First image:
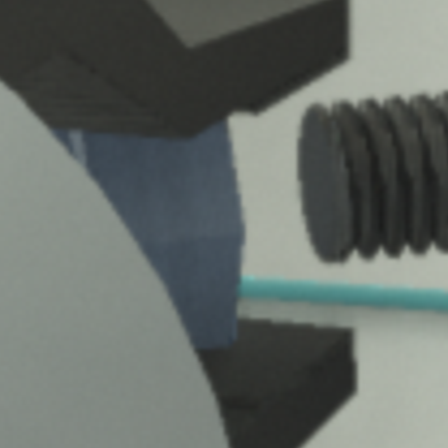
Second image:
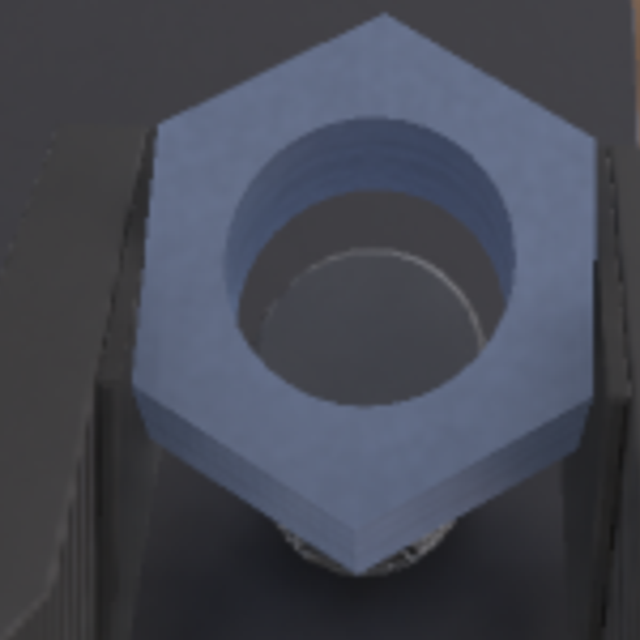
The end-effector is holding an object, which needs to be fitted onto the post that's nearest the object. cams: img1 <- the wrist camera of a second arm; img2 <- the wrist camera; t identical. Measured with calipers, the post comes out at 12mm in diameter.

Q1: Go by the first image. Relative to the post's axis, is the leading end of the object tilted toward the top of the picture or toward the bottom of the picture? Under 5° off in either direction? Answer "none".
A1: none
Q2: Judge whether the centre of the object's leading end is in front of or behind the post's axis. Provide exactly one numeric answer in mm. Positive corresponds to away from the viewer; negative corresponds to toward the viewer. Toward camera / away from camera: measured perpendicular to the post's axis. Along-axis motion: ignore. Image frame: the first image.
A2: 0.0
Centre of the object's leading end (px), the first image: [210, 192]
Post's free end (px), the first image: [315, 184]
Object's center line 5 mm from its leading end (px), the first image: [140, 199]
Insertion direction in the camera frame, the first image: [0.96, -0.10, 0.27]
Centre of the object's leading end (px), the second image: [371, 321]
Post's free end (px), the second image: [369, 363]
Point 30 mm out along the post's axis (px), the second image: [375, 164]
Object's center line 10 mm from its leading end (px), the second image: [370, 258]
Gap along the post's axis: 7.6 mm
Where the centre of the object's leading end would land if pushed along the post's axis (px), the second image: [370, 363]
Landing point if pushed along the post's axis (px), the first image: [315, 183]
